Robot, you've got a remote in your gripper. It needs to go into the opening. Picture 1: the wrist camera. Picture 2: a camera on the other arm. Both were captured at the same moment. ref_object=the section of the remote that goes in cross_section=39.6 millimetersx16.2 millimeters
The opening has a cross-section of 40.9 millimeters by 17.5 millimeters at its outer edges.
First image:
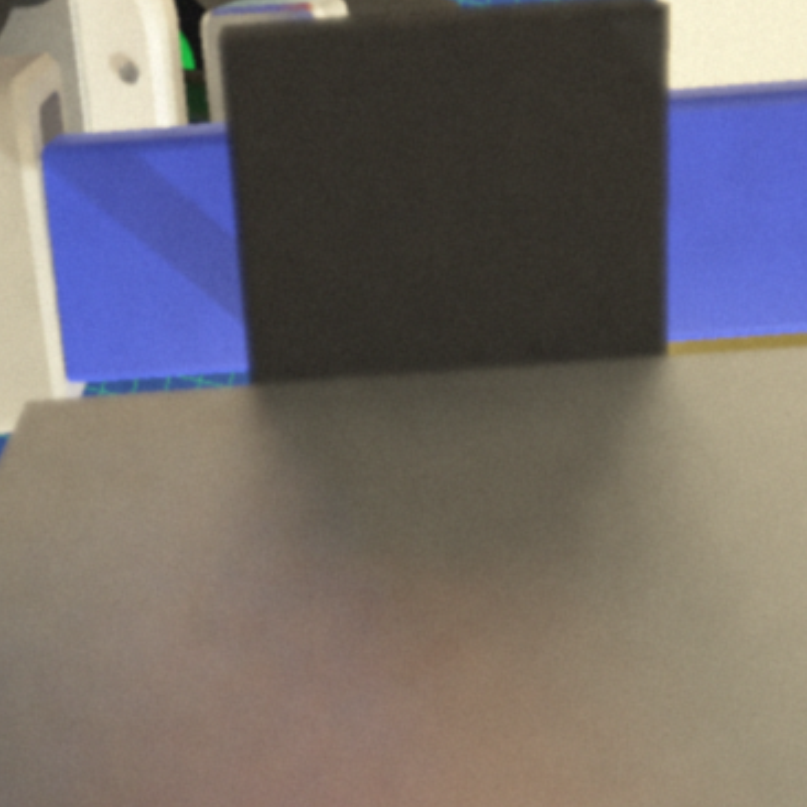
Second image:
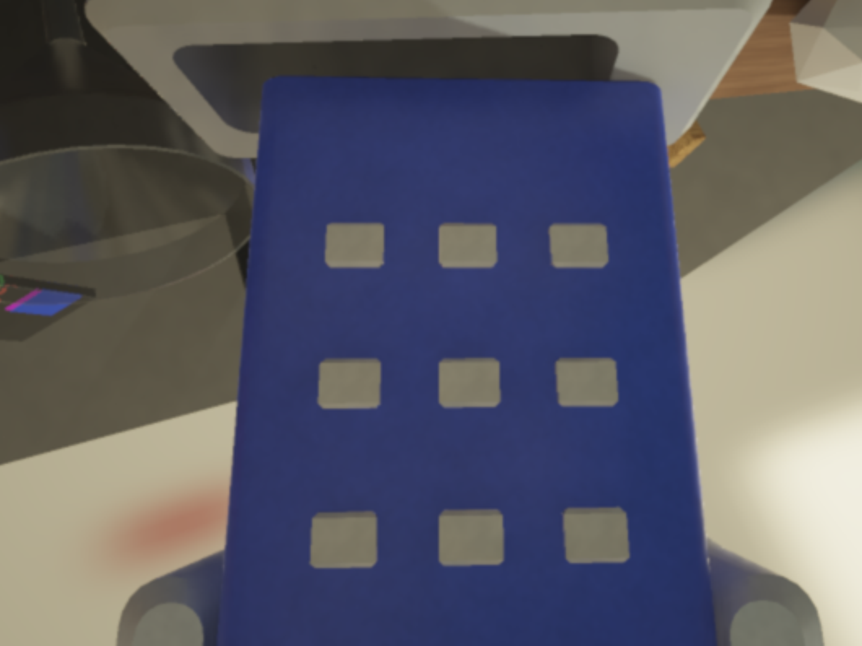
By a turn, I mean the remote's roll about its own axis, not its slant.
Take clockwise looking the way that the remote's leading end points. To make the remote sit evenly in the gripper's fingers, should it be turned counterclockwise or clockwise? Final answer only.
counterclockwise
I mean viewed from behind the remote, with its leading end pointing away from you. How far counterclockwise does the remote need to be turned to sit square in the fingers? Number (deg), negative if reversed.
4
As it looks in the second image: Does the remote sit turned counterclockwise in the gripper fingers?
no
